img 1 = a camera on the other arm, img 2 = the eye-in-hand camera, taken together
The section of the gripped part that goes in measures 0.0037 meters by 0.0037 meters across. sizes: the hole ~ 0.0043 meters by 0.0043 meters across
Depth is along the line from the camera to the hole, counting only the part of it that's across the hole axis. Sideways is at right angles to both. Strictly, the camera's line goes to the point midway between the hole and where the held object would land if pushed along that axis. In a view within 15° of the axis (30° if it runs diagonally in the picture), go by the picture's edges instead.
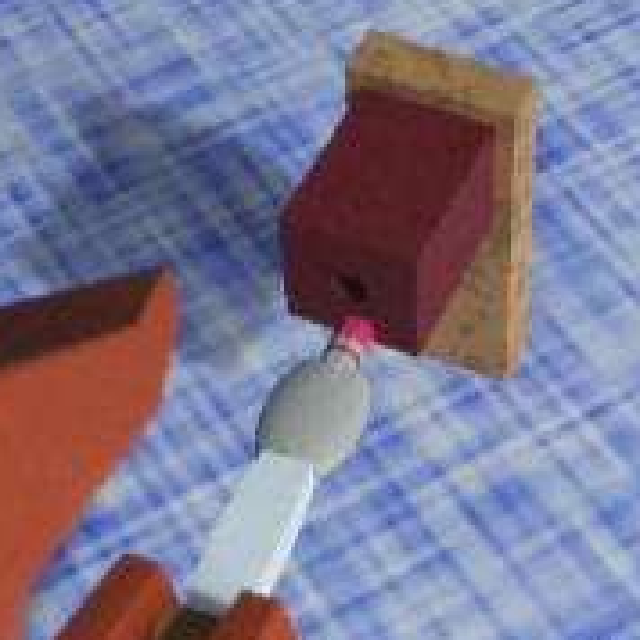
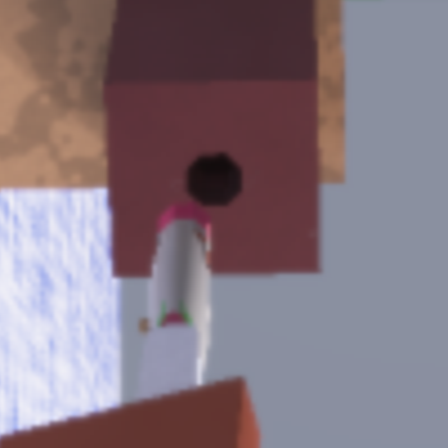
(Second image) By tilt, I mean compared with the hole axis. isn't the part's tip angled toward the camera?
yes
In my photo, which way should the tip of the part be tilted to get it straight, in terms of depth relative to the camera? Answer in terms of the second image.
Away from the camera
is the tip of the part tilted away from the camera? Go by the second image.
no
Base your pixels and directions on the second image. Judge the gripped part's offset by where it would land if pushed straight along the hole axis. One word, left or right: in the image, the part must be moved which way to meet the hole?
right
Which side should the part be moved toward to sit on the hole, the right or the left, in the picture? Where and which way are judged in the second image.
right
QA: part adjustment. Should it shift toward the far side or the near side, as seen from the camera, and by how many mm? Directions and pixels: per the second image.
Near side, 2.3 mm
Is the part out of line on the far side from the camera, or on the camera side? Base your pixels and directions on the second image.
On the far side from the camera, 2.3 mm.
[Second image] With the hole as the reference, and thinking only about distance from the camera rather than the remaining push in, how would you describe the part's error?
Further from the camera than the target
